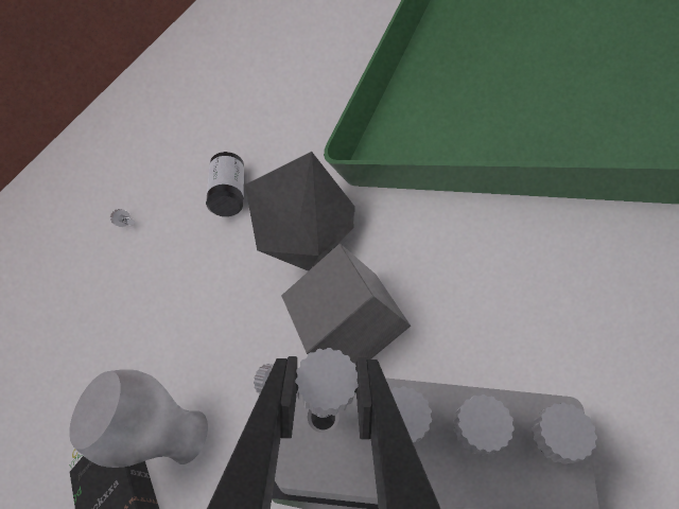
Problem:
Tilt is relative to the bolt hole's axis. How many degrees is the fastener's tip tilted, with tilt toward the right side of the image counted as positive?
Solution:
-2°
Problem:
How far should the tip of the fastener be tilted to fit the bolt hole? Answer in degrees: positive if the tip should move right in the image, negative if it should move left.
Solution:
+2°
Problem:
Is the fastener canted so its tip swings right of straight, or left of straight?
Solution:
Left
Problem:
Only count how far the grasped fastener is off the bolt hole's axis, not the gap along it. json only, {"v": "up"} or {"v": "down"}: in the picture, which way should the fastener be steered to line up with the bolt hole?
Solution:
{"v": "down"}
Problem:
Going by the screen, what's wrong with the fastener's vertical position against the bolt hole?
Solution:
It's high
